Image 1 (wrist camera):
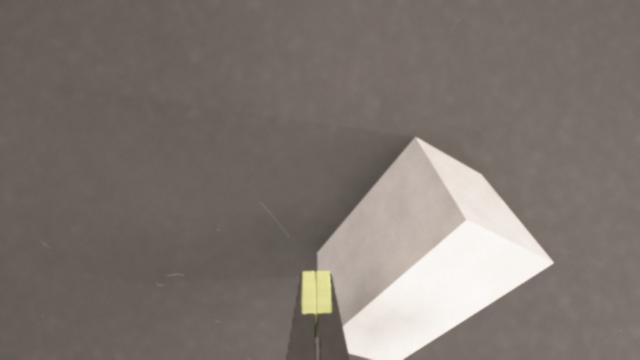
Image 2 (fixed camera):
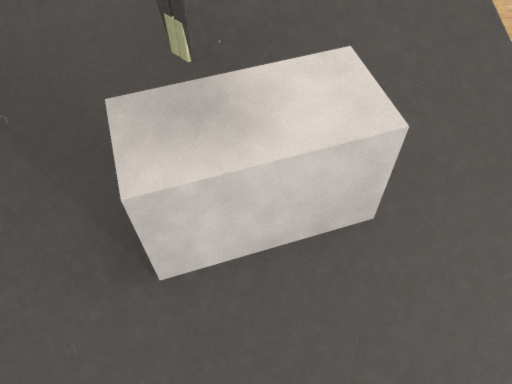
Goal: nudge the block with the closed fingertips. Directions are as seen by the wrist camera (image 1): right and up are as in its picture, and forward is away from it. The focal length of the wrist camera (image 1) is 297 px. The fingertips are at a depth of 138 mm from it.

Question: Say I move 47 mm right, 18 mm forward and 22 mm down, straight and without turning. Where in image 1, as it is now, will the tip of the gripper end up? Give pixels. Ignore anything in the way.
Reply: (405, 313)

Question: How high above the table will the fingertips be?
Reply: 62 mm

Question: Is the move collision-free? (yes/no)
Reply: no

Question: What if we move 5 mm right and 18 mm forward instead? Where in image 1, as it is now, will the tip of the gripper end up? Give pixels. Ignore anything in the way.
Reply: (325, 271)

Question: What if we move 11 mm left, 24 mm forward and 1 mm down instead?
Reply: (296, 270)
